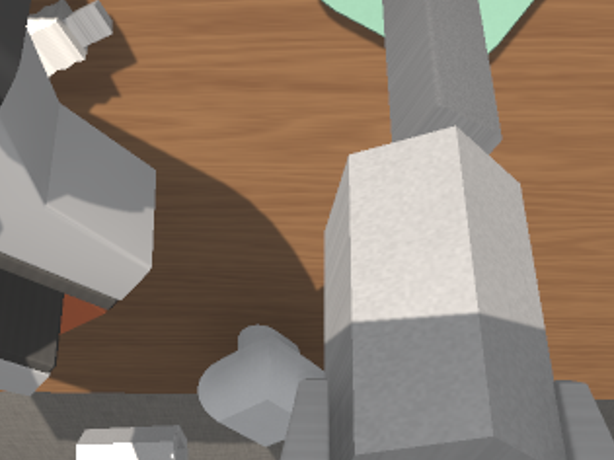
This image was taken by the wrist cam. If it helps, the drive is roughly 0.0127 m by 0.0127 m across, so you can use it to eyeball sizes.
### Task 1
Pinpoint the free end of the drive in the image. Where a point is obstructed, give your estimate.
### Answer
(446, 151)
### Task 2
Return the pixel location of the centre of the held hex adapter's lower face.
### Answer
(418, 206)
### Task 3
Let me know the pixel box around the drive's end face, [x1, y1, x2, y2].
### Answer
[391, 104, 504, 193]
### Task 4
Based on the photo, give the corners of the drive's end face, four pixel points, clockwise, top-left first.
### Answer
(439, 104), (504, 137), (453, 193), (391, 165)
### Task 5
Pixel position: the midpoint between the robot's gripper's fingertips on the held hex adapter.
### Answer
(433, 400)
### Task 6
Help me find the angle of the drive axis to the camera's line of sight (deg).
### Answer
41 degrees
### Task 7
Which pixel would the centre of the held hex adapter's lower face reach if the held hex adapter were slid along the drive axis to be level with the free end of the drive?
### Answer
(410, 122)
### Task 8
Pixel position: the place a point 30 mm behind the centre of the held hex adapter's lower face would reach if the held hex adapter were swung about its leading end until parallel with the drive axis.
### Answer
(433, 384)
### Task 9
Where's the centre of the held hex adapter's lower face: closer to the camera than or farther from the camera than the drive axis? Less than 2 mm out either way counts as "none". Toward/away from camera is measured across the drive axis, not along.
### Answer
Closer
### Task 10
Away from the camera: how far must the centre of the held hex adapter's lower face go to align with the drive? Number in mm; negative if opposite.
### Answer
7
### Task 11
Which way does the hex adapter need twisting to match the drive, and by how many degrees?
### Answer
Clockwise, 17°
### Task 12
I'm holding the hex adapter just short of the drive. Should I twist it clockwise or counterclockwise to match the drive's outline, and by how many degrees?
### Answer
Clockwise, 17 degrees.
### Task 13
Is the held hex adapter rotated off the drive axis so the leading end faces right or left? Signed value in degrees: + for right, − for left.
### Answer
0
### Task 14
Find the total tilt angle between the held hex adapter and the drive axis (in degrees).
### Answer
0 degrees
